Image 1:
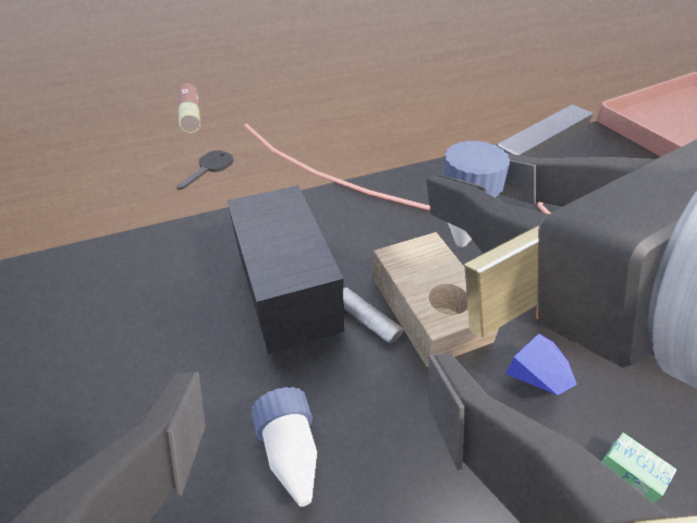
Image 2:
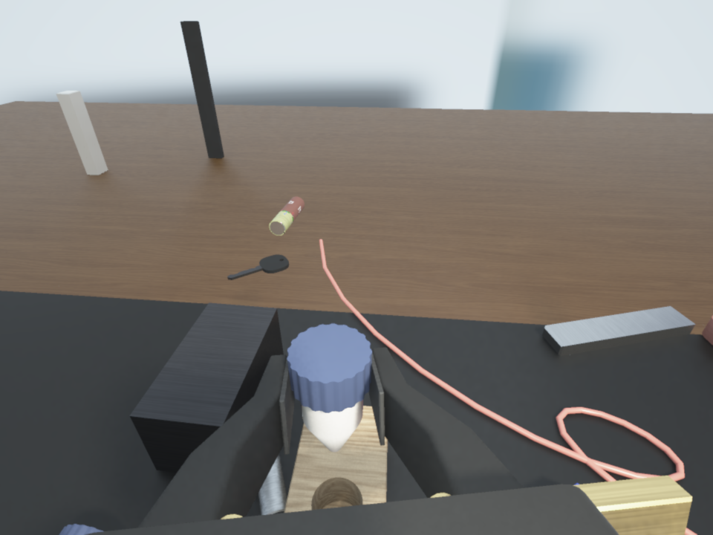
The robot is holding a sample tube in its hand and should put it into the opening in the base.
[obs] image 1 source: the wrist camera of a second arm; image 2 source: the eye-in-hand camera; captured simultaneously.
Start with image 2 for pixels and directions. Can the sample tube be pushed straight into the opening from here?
Yes. It's lined up and straight, so guide it straight in.
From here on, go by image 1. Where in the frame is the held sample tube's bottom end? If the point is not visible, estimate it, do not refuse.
(461, 243)
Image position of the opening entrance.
(449, 298)
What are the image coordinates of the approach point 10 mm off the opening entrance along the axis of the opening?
(451, 286)
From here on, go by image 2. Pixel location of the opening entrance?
(337, 502)
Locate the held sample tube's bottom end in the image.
(334, 445)
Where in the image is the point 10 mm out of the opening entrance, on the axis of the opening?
(336, 490)
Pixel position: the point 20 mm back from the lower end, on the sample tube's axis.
(332, 410)
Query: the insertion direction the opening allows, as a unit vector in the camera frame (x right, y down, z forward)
[0.00, 0.84, 0.55]
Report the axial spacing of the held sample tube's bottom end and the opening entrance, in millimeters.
42 mm
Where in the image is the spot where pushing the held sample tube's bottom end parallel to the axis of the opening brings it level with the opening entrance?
(337, 502)
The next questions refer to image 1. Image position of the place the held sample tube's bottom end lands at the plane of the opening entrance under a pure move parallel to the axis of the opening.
(449, 298)
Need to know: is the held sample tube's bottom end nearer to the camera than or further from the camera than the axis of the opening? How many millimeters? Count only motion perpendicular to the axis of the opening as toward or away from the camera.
0 mm
